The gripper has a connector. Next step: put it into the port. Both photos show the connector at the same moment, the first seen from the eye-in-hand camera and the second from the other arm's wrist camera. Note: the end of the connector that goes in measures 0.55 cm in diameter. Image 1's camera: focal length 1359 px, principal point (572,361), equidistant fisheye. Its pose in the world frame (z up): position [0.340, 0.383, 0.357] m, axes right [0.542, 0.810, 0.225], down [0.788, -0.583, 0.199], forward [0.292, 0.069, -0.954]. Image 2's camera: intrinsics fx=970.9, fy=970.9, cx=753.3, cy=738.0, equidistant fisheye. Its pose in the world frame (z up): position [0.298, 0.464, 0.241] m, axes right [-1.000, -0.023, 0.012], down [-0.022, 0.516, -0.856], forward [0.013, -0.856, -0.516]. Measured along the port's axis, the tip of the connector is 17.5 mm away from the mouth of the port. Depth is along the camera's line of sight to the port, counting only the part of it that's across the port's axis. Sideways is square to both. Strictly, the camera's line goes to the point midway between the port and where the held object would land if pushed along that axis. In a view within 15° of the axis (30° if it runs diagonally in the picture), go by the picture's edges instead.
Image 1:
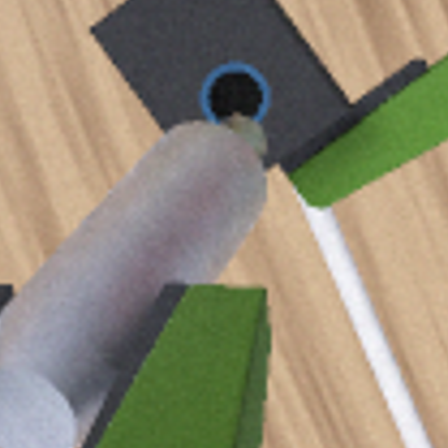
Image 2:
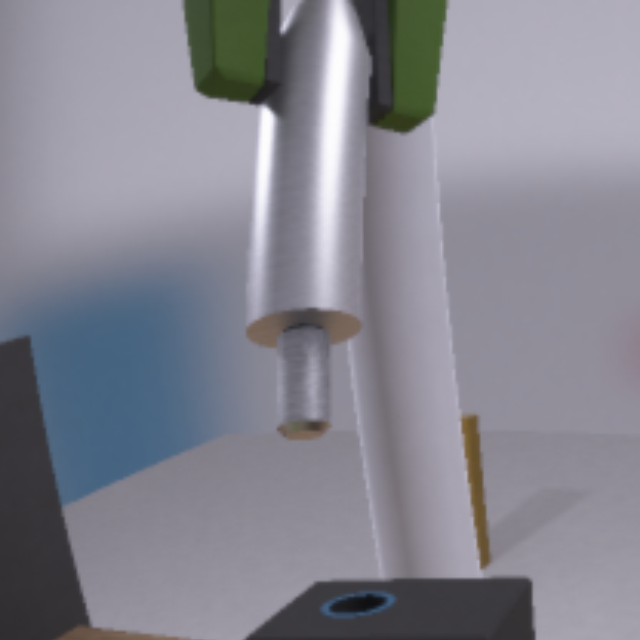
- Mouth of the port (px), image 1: (235,97)
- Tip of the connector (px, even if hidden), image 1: (242,138)
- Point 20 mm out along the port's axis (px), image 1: (216,108)
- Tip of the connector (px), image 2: (304,435)
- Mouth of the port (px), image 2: (358,604)
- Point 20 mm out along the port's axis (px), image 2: (338,406)
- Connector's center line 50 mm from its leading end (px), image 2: (322,20)
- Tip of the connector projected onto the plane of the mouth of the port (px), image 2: (323,605)
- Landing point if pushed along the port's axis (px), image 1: (255,125)
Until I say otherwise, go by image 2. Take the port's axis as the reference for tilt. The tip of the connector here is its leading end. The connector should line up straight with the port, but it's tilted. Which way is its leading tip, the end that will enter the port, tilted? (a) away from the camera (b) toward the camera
b
